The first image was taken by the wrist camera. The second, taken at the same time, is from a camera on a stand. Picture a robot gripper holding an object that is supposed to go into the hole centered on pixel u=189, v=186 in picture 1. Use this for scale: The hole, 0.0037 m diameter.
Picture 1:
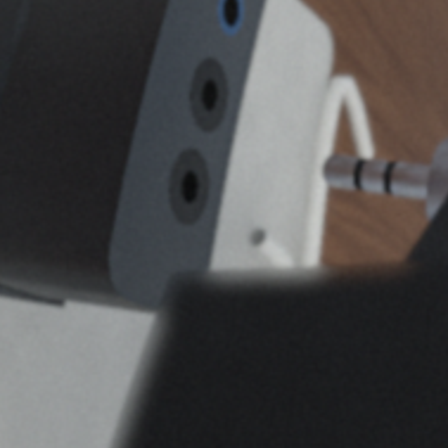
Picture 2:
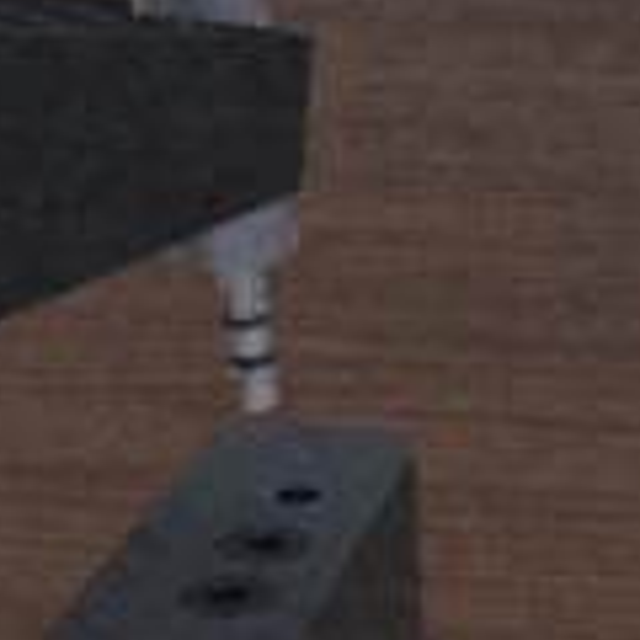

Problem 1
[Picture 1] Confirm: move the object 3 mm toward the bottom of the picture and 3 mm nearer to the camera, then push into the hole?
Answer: No. Tilt the object's rear end 4° toward the top of the picture and 5° further from the camera, pivoting on its tip. Then make that move, and guide it straight in.
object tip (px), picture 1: (326, 169)
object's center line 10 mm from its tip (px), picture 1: (409, 180)
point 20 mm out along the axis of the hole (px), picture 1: (351, 197)
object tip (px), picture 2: (259, 407)
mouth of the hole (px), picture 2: (228, 596)
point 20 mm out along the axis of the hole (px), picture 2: (214, 369)
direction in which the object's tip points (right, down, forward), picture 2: [0.08, 0.88, 0.46]
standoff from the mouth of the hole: 16 mm
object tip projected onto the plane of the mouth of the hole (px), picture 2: (269, 580)
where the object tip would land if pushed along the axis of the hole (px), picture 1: (206, 162)
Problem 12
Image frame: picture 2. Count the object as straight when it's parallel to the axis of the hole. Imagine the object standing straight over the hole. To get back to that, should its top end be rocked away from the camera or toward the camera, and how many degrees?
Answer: Away from the camera, 4 degrees.
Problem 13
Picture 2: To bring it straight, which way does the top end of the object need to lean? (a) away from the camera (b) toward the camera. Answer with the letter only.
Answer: a
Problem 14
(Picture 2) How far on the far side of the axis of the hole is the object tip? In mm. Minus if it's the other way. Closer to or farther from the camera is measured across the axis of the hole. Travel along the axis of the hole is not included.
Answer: +3
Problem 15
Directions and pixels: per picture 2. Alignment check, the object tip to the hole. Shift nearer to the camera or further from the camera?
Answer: nearer
